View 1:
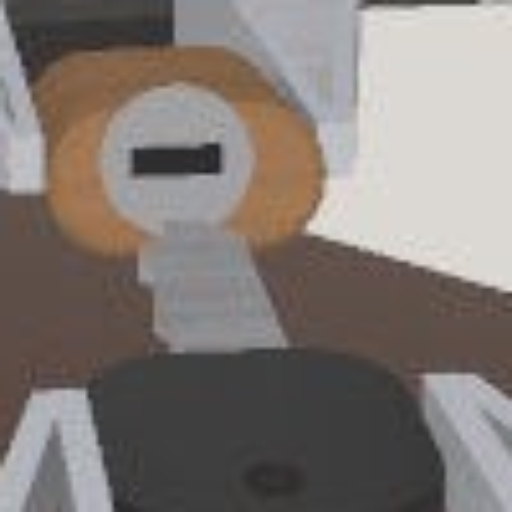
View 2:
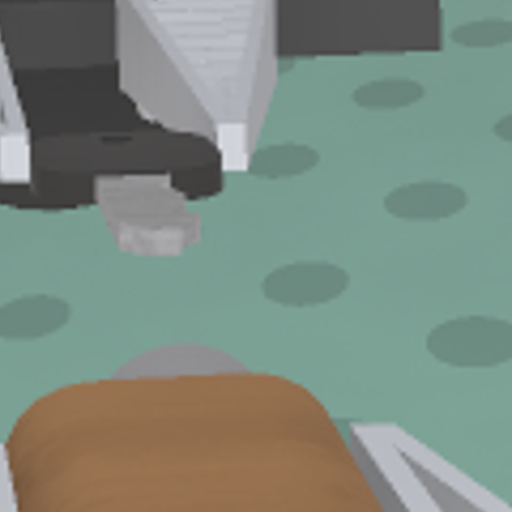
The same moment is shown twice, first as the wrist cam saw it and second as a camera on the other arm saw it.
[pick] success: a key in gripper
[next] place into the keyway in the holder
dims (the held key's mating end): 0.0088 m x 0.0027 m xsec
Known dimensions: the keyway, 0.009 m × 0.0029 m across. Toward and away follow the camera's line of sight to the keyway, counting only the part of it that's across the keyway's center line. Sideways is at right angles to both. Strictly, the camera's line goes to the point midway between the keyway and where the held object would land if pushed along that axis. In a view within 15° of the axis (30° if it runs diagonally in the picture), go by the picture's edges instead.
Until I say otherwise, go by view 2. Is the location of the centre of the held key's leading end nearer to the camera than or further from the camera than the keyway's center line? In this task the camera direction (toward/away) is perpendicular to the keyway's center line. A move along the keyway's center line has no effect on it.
Nearer
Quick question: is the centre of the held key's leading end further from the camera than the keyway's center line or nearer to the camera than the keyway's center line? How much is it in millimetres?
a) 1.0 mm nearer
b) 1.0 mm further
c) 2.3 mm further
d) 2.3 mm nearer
a
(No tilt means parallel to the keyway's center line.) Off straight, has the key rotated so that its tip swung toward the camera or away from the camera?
Toward the camera
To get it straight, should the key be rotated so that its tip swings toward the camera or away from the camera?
Away from the camera
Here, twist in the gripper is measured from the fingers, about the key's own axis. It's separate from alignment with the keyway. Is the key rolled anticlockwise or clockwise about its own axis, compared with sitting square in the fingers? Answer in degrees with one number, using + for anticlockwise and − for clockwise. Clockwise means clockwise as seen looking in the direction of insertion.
0
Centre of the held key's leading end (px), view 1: (181, 235)
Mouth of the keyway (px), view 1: (176, 160)
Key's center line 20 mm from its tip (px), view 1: (220, 349)
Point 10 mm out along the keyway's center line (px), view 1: (193, 189)
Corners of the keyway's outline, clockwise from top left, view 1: (129, 147), (222, 143), (223, 173), (130, 178)
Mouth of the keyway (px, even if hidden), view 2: (181, 429)
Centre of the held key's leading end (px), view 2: (167, 242)
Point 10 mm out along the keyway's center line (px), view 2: (160, 375)
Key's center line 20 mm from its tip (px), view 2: (140, 195)
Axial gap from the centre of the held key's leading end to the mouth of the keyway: 33.1 mm
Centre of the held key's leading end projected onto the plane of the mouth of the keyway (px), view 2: (239, 393)
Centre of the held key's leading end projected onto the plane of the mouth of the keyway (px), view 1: (126, 133)
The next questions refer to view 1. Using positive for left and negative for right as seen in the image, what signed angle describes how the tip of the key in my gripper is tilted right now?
-4°
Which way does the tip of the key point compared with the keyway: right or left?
Right
